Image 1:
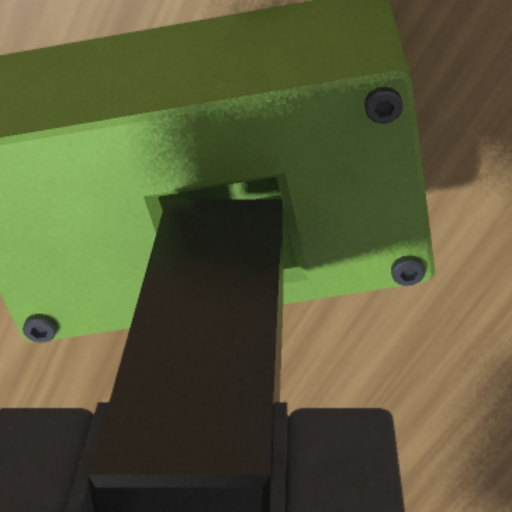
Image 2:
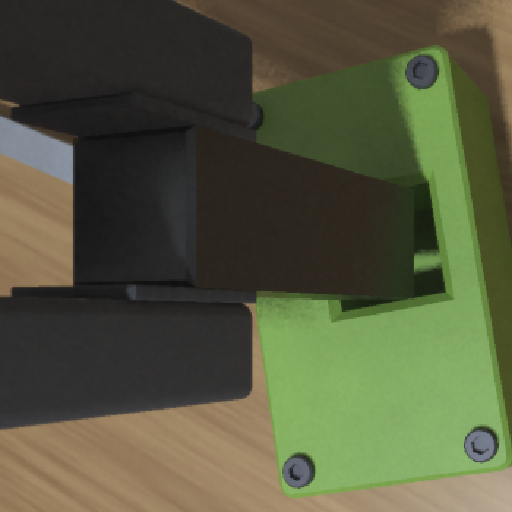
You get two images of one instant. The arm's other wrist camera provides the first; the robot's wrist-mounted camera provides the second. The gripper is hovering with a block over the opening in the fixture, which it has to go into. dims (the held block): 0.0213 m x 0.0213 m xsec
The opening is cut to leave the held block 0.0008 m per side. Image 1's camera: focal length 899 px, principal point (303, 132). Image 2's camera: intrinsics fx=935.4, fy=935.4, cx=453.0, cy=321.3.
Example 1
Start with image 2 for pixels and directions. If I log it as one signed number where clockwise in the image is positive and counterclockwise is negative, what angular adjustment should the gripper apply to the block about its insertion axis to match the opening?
-10°
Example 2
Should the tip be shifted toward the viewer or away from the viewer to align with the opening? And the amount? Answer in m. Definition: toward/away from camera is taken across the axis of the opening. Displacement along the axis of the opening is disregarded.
0.001 m toward
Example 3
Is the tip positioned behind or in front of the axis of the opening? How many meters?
0.001 m behind
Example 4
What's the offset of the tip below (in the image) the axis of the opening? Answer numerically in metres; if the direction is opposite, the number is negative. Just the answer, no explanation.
0.001
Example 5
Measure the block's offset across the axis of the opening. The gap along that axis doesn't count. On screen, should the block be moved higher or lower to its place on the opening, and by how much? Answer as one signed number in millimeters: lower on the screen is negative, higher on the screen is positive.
+1 mm
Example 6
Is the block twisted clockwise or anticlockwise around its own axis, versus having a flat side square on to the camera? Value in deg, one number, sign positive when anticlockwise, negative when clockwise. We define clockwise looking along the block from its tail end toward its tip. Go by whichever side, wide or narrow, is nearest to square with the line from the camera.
10
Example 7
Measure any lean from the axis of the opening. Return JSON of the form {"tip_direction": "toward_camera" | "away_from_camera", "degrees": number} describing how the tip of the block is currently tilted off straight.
{"tip_direction": "toward_camera", "degrees": 7}
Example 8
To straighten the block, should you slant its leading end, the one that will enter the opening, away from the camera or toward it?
away
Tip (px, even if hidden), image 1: (226, 245)
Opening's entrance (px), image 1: (229, 239)
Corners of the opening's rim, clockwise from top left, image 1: (156, 202), (276, 183), (298, 273), (186, 291)
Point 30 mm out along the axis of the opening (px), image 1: (223, 356)
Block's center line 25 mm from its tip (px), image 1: (214, 328)
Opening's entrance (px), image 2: (381, 246)
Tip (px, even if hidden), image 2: (368, 246)
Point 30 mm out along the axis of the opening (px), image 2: (322, 226)
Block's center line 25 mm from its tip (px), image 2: (300, 235)
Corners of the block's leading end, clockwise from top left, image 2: (326, 200), (411, 195), (411, 294), (326, 295)
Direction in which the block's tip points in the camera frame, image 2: [0.40, 0.00, 0.92]
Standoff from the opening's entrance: 0.004 m
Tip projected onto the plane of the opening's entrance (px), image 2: (374, 248)
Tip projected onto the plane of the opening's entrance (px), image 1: (227, 233)
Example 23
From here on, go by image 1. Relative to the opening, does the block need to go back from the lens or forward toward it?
Back from the lens, 1 mm.
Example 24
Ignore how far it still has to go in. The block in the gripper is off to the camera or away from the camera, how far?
To the camera, 1 mm.
